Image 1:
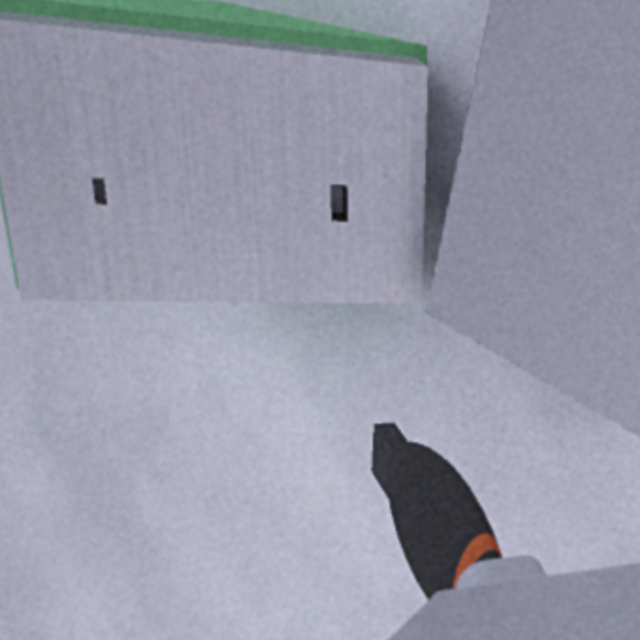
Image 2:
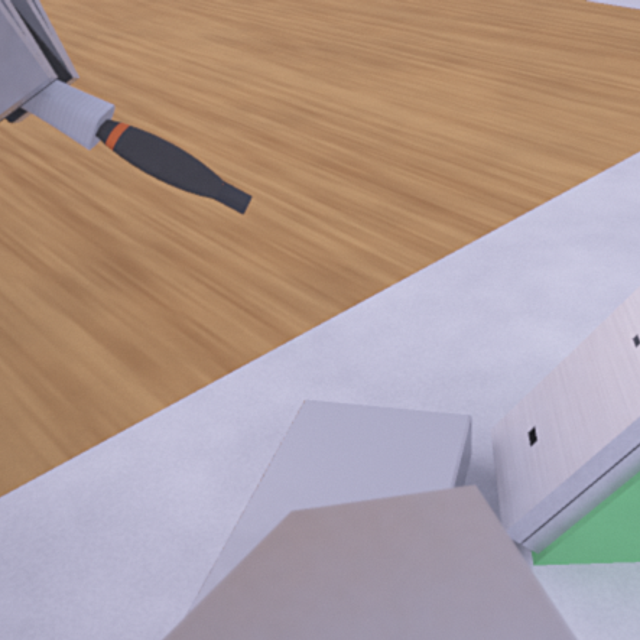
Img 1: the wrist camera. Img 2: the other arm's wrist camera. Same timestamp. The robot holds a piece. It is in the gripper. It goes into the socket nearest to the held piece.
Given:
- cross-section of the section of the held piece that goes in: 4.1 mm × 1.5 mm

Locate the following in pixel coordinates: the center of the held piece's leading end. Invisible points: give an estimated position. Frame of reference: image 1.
(382, 446)
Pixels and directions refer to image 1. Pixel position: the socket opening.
(339, 203)
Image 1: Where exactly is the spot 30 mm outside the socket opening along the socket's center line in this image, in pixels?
(377, 274)
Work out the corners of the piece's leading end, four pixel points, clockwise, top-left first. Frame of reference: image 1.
(373, 422), (393, 421), (390, 469), (370, 471)
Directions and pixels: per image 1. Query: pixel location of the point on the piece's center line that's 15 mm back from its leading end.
(451, 549)
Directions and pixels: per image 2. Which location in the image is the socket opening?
(532, 436)
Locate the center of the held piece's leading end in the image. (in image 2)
(248, 205)
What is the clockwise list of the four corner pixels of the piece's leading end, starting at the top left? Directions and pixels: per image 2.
(252, 196), (249, 204), (243, 215), (247, 207)
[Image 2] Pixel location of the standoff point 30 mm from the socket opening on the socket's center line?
(406, 353)
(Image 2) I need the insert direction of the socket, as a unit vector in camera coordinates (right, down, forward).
[0.77, 0.48, 0.42]
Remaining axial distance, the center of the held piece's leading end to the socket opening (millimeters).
64.6 mm
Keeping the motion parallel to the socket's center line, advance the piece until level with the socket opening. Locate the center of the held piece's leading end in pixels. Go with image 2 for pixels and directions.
(549, 411)
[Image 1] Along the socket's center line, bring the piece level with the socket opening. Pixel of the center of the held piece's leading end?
(297, 221)
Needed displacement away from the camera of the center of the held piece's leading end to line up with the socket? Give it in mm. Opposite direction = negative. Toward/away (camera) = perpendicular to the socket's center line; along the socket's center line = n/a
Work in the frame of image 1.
-0.4
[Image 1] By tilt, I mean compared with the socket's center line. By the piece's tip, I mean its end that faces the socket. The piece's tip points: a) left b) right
a
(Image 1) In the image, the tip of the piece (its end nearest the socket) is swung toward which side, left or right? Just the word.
left
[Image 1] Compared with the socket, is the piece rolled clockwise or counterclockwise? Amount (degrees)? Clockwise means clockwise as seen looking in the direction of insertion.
clockwise, 3°
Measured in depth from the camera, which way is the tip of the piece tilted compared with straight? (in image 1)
Toward the camera
